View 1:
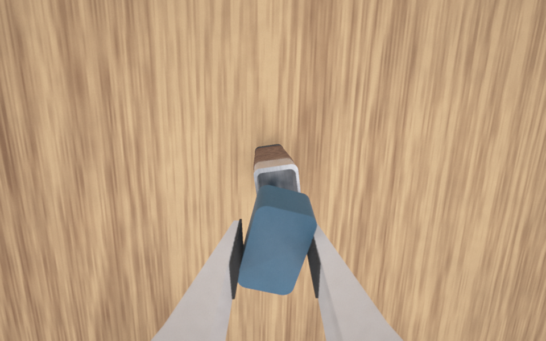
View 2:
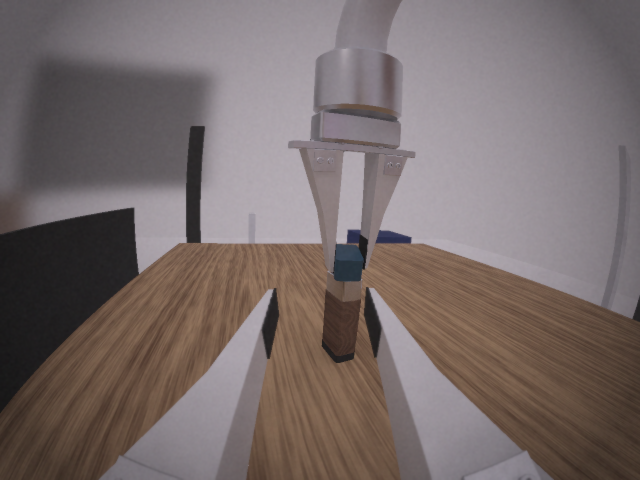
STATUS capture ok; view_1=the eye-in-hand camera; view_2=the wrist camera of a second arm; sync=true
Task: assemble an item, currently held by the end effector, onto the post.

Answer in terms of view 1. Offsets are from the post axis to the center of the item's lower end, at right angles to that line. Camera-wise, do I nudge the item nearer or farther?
nearer
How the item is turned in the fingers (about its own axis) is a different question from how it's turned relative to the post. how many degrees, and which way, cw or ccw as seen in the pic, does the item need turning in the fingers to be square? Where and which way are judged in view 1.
16° ccw
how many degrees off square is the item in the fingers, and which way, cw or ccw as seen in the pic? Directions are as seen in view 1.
16° cw
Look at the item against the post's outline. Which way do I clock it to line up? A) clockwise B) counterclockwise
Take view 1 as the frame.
B
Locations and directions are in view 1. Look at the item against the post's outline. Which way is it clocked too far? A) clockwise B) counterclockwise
A
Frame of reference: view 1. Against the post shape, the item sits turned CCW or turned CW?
CW
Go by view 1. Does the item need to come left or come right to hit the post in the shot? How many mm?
Right, 4 mm
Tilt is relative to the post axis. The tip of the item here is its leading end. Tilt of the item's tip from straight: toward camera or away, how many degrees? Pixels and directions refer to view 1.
Toward, 8°
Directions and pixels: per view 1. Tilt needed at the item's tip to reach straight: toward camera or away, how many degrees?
Away, 8°
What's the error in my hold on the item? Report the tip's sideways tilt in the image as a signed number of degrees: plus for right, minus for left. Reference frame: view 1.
4°
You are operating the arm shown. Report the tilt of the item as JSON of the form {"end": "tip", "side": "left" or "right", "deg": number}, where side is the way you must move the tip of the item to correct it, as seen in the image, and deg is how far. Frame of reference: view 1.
{"end": "tip", "side": "left", "deg": 4}
